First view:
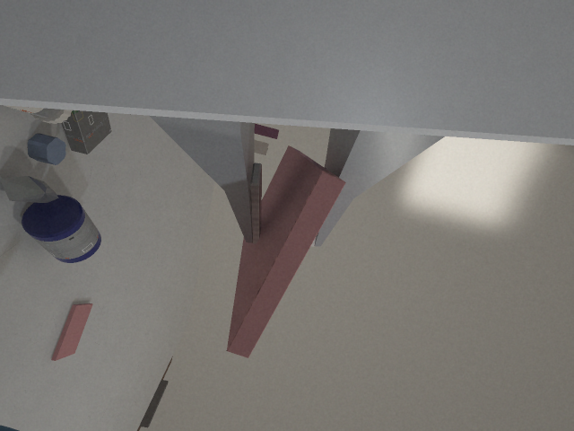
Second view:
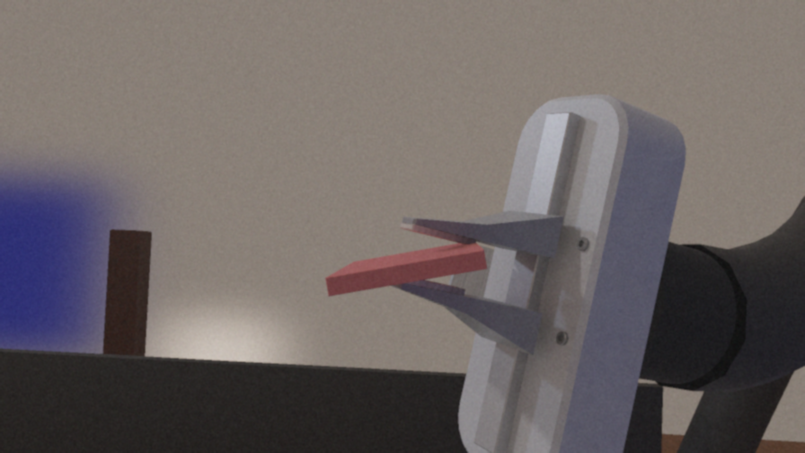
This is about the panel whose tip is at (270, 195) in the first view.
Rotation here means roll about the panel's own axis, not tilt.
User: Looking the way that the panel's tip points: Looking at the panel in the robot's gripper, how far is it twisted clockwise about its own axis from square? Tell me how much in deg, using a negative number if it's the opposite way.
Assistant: +23
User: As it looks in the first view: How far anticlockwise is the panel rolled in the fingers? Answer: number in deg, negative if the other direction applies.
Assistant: -23
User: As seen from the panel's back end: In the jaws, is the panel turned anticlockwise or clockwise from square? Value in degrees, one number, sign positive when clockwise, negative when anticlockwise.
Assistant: +23
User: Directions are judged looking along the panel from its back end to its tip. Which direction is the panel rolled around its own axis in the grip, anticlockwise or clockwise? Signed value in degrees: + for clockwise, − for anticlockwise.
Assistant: +23
